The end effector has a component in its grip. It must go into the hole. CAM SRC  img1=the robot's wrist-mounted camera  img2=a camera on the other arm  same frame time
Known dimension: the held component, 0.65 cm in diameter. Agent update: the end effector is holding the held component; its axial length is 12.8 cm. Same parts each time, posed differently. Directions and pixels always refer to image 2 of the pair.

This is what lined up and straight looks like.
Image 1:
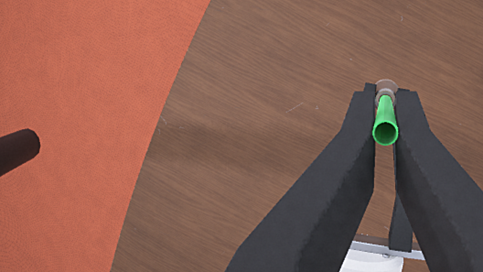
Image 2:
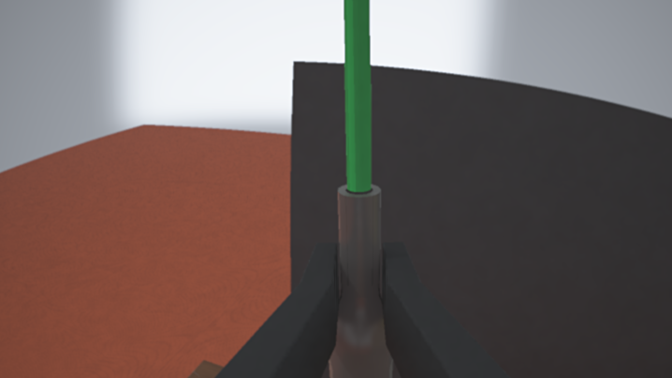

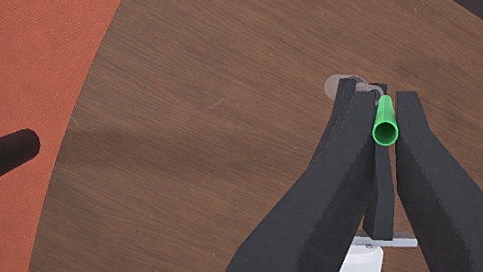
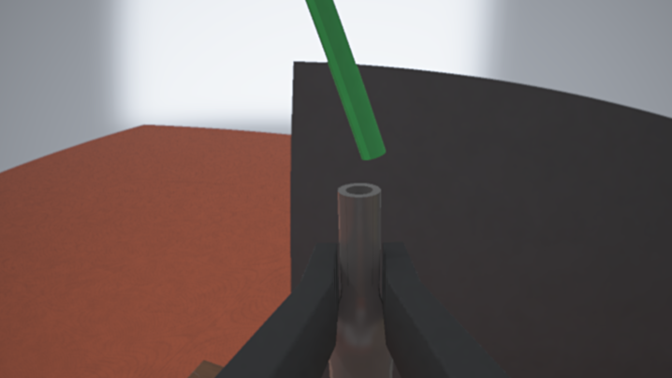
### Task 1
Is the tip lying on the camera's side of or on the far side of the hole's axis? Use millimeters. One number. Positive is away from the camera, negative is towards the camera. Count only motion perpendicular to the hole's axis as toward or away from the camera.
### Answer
-1.8
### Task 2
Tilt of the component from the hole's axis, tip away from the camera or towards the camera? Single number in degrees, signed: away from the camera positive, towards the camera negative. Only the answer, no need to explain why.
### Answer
2.6
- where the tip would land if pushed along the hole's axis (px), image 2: [373, 192]
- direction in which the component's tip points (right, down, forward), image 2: [0.32, 0.83, 0.45]
